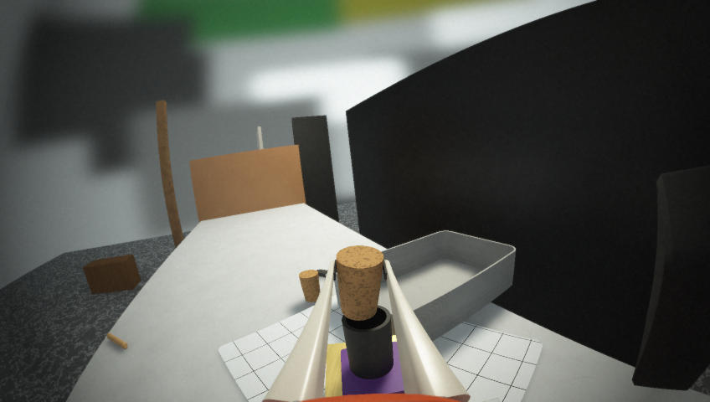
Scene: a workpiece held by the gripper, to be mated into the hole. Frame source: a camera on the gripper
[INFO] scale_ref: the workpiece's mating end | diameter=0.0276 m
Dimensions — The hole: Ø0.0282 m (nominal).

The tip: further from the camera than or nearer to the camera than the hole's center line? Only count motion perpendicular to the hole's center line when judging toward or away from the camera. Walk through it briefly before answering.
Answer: Tip at [359, 308], hole at [366, 317]
Gap along the axis ≈ 4.9 mm
Pushed straight in, it lands at [359, 314]
Its miss has a component of 3.5 px further from the camera
Scale that way ≈ 0.79 px/mm
Offset = 3.5 / 0.79 = 4.4 mm
Answer: further
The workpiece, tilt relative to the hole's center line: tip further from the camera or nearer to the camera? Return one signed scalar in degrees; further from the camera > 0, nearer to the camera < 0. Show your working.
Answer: Tip at [359, 308]
30 mm back along its center line: [359, 273]
If it were straight, that would be at [354, 270]
The difference has a component of 2.6 px nearer to the camera
At about 0.65 px/mm, that's 2.6 / 0.65 = 4.0 mm
Its tail end leans asin(4.0 / 30) = 8° that way, so its tip points further from the camera
Answer: +8
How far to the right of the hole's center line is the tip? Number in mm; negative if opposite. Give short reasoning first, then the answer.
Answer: Tip at [359, 308], hole at [366, 317]
Gap along the axis ≈ 4.9 mm
Pushed straight in, it lands at [359, 314]
Its miss has a component of 5.9 px to the left
Scale that way ≈ 1.45 px/mm
Offset = 5.9 / 1.45 = 4.1 mm
Answer: -4.1
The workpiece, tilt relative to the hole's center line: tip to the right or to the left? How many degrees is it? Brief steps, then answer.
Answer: Tip at [359, 308]
30 mm back along its center line: [359, 273]
If it were straight, that would be at [354, 270]
The difference has a component of 5.1 px to the right
At about 1.56 px/mm, that's 5.1 / 1.56 = 3.3 mm
Its tail end leans asin(3.3 / 30) = 6° that way, so its tip points to the left
Answer: left, 6°
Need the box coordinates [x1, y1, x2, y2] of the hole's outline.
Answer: [345, 306, 386, 329]
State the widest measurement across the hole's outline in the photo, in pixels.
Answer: 41 px
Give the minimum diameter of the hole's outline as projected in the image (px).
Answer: 23 px
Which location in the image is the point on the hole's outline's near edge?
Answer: [367, 329]
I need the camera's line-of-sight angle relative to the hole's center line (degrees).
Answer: 55°
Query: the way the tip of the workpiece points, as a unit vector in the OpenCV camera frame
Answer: [0.00, 0.96, 0.28]
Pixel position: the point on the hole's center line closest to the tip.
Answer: [365, 311]
